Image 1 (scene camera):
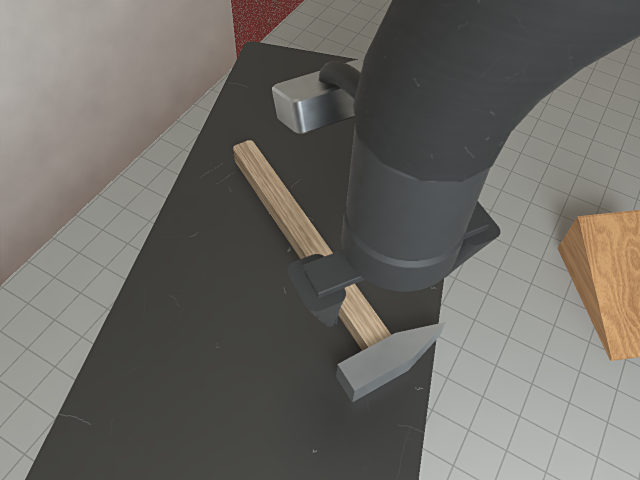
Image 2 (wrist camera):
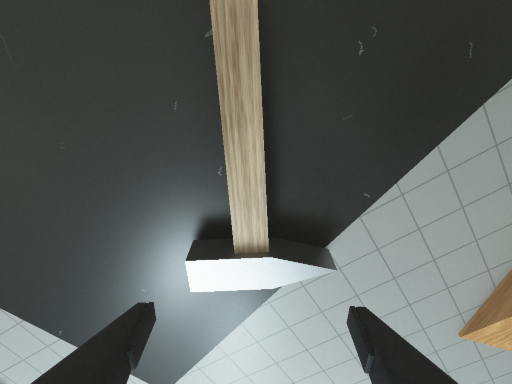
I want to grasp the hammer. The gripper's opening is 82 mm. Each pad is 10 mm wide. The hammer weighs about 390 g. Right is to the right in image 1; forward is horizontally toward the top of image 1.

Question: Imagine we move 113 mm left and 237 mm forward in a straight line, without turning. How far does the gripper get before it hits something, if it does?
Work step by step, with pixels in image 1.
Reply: Path of the gripper's tip: (385, 296) to (249, 75)
Height above the table: 76 mm to 76 mm
Nothing is in the way.
Answer: All the way
